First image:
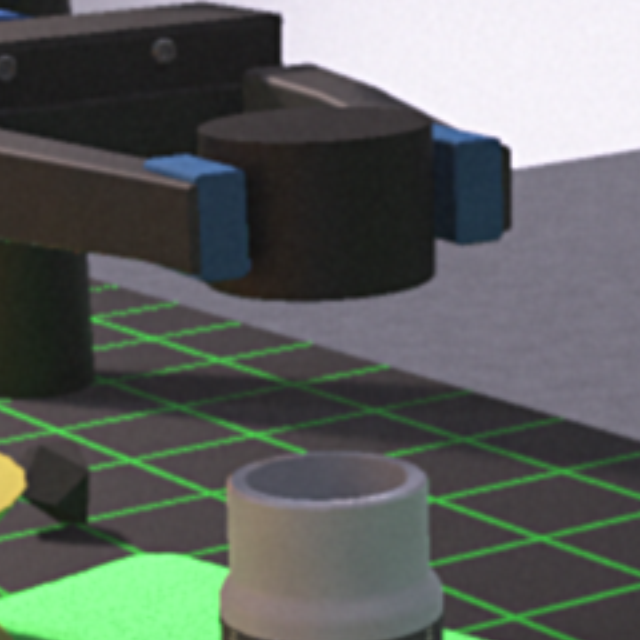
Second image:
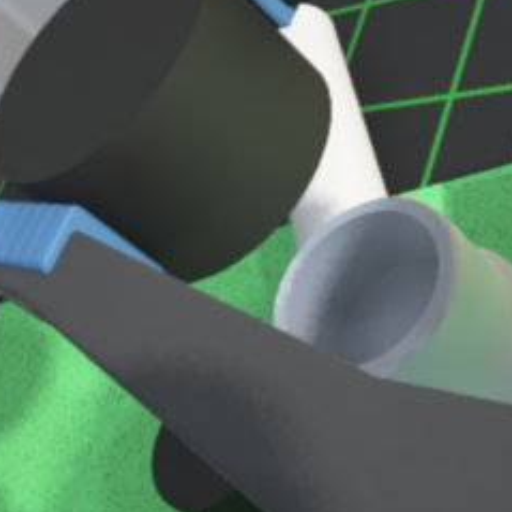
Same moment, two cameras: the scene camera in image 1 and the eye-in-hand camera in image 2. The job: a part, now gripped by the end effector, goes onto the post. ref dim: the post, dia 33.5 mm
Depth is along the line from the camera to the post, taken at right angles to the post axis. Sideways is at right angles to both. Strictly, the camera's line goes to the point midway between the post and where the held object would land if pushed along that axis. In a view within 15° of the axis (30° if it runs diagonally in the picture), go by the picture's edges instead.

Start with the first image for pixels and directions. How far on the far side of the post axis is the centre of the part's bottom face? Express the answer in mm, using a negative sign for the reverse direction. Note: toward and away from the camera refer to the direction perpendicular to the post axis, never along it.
0
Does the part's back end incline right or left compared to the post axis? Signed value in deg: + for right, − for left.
0
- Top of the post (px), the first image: (326, 477)
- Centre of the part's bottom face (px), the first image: (319, 277)
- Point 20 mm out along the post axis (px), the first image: (322, 361)
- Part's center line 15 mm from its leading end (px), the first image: (316, 188)
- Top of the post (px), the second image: (358, 286)
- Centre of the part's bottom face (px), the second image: (218, 166)
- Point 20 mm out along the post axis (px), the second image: (279, 219)
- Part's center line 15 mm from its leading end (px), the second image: (146, 105)
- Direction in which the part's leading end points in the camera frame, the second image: [0.69, 0.55, 0.47]
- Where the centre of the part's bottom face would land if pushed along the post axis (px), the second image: (359, 287)
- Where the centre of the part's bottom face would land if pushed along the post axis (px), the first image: (325, 476)
